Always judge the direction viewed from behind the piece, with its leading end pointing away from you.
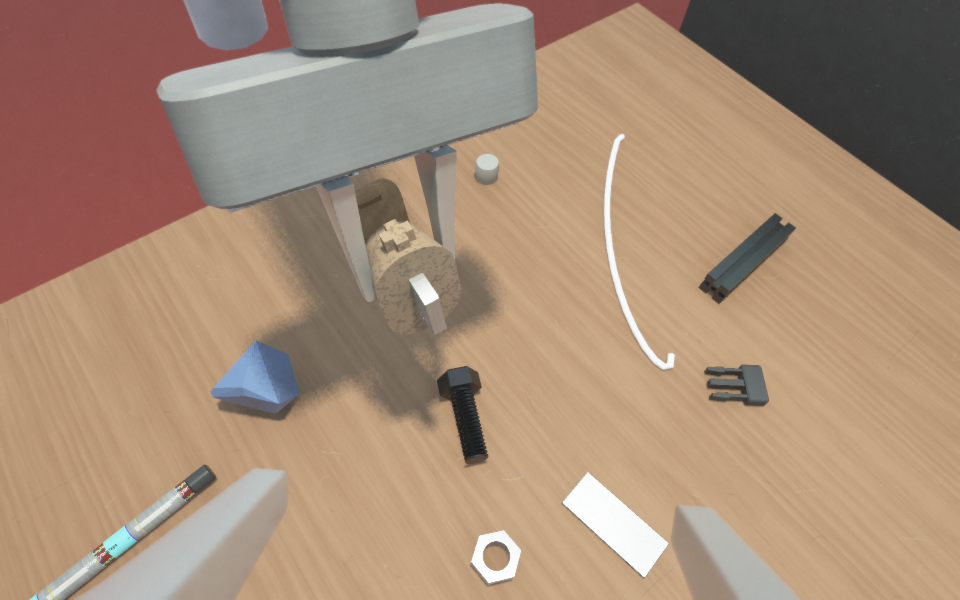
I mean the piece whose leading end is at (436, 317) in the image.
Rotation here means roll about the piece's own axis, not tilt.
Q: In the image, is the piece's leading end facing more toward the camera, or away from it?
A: Toward

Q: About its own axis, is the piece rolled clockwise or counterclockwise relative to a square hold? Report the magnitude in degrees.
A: Clockwise, 9°
